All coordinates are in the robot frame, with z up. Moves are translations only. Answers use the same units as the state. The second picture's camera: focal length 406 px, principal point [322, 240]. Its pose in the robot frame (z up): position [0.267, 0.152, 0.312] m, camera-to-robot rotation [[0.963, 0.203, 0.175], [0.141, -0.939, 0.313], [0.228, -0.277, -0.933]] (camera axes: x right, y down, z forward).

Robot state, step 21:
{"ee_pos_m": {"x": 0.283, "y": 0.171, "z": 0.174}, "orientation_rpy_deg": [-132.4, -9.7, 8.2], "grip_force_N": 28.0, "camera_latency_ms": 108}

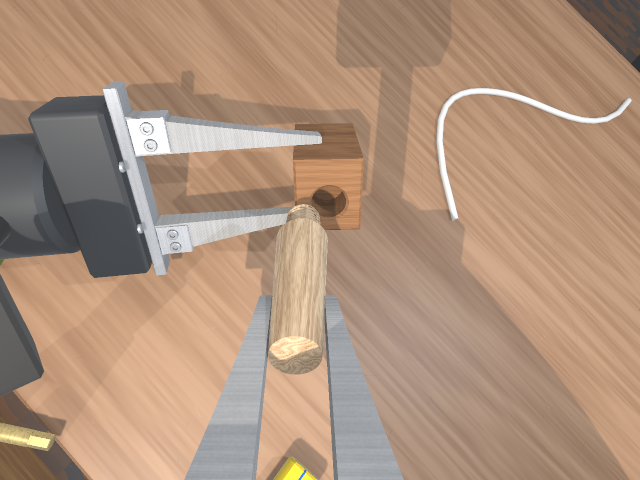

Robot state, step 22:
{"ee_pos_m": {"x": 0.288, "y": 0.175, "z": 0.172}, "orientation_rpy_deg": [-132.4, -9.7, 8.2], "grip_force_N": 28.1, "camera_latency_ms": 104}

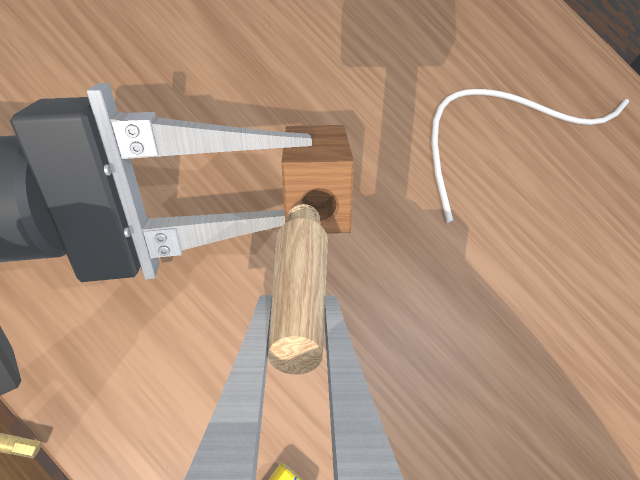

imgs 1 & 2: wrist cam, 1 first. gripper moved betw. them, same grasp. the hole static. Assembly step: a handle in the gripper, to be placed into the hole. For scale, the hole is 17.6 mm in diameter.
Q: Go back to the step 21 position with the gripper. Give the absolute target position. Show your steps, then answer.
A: Now at {"x": 0.288, "y": 0.175, "z": 0.172}
Move by {"x": -0.005, "y": -0.004, "z": 0.002}
x: 0.288 - 0.005 = 0.283
y: 0.175 - 0.004 = 0.171
z: 0.172 + 0.002 = 0.174
Answer: {"x": 0.283, "y": 0.171, "z": 0.174}
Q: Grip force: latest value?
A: 28.1 N
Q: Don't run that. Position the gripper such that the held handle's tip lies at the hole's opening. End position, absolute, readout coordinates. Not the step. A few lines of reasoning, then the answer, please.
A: Now at {"x": 0.288, "y": 0.175, "z": 0.172}
Move by {"x": 0.007, "y": 0.009, "z": -0.003}
x: 0.288 + 0.007 = 0.295
y: 0.175 + 0.009 = 0.184
z: 0.172 - 0.003 = 0.169
Answer: {"x": 0.295, "y": 0.184, "z": 0.169}
